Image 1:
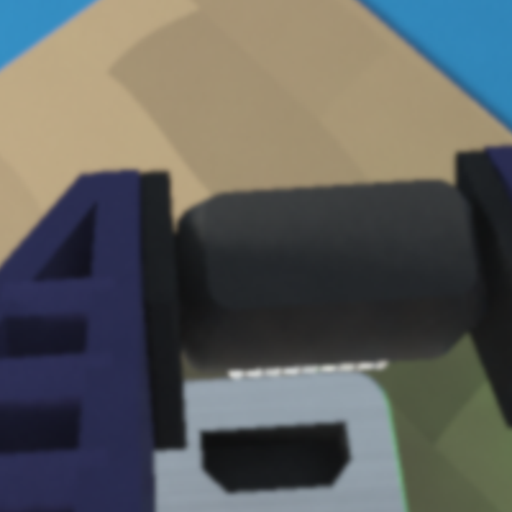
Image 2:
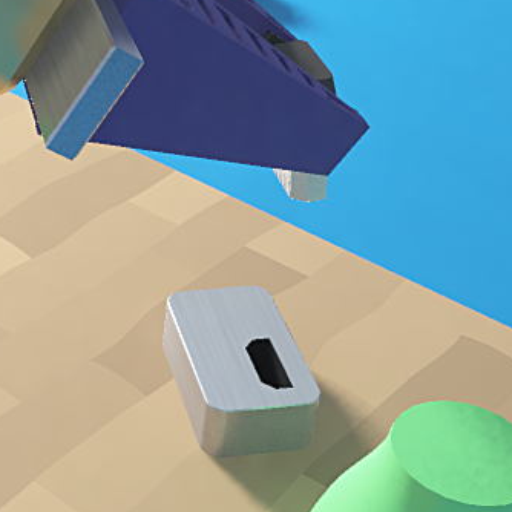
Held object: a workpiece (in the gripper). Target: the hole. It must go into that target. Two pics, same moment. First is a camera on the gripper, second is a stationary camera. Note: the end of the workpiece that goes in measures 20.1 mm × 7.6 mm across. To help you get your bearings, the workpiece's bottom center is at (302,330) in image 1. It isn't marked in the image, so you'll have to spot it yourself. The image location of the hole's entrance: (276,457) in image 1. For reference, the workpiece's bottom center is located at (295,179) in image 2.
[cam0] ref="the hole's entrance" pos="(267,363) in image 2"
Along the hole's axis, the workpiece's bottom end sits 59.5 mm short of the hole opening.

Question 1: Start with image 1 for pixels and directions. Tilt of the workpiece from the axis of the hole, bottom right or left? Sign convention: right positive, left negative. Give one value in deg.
-0.6
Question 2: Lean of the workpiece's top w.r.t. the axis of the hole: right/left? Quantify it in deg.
Right, 0.6 degrees
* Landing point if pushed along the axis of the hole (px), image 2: (262,363)
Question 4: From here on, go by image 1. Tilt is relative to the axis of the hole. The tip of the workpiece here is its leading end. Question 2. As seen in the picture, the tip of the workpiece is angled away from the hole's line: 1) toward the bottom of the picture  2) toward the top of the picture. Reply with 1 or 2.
2
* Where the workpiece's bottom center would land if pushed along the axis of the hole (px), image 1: (277,467)
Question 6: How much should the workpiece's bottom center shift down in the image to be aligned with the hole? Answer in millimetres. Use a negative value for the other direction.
-1.3
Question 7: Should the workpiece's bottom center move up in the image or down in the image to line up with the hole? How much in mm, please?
Up, 1.3 mm
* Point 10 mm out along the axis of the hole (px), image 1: (279,440)
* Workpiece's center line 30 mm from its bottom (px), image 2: (301,68)
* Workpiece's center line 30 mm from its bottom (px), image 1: (334,248)
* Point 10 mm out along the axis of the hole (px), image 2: (272,335)
